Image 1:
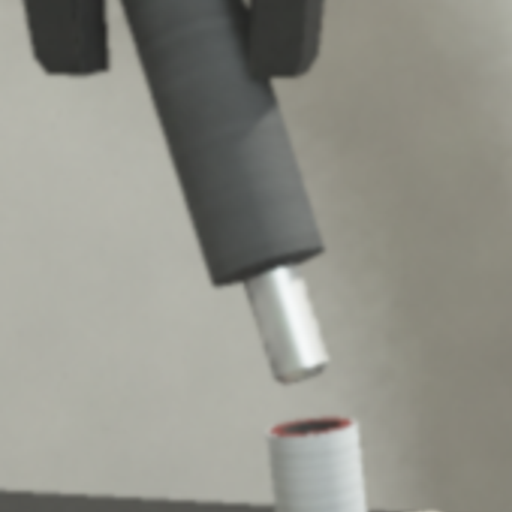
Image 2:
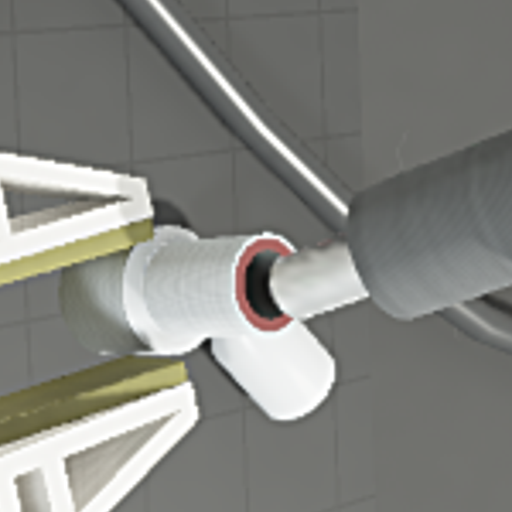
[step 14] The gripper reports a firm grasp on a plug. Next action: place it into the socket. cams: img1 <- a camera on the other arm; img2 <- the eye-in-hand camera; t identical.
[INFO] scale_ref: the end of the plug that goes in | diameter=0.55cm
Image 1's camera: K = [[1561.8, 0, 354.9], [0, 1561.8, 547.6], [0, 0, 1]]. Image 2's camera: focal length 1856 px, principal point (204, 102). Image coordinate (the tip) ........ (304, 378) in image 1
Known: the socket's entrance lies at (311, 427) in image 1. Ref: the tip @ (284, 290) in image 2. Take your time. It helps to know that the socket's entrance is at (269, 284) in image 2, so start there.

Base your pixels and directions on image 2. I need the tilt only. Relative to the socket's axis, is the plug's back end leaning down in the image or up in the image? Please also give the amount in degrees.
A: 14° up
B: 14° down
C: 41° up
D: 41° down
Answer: A
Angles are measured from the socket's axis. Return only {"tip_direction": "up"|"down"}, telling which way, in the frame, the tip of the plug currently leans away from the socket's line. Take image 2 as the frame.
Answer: {"tip_direction": "down"}
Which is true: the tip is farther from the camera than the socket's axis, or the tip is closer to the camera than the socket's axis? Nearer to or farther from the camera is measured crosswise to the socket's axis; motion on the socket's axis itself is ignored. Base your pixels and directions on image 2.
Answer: Closer
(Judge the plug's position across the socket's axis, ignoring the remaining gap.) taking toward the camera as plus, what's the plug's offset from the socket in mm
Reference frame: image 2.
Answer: +3 mm
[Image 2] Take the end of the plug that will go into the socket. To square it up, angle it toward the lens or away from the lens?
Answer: Away from the lens
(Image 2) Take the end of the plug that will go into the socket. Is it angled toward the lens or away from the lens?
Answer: Toward the lens
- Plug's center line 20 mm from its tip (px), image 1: (239, 176)
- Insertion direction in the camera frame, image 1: [0.10, 0.96, 0.27]
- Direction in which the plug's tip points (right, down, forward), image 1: [0.31, 0.95, 0.05]
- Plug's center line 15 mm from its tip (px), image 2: (428, 237)
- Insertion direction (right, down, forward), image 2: [-0.66, 0.11, 0.74]
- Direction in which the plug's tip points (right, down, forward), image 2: [-0.75, 0.34, 0.57]
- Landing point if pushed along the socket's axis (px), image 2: (241, 292)
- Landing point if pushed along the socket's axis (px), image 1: (310, 434)
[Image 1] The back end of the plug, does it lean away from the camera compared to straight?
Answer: Yes
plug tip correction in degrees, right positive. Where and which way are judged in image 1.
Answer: -12
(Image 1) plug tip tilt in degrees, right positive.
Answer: 12
